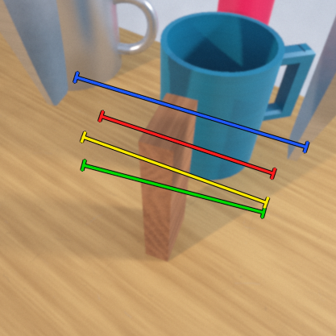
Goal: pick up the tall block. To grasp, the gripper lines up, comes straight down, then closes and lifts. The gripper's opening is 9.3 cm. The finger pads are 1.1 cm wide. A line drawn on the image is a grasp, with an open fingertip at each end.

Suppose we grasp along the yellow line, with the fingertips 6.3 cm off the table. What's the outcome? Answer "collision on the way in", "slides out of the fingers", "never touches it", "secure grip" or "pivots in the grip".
secure grip
